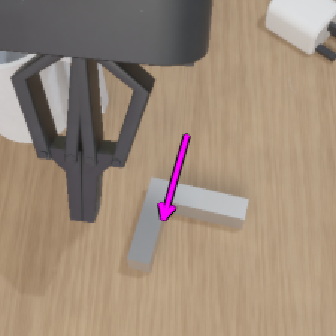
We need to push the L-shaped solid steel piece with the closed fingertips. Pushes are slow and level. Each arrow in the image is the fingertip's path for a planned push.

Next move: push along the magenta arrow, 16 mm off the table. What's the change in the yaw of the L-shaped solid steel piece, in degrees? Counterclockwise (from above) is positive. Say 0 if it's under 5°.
19
